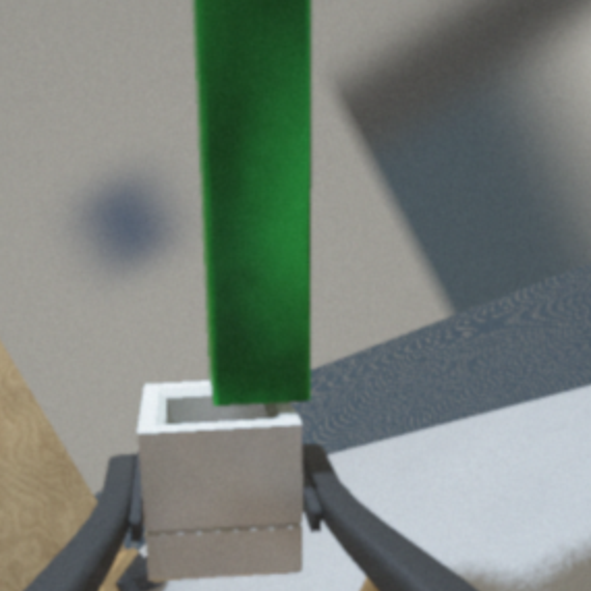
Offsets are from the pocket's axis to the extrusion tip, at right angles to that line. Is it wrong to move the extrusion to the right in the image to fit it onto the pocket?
Yes
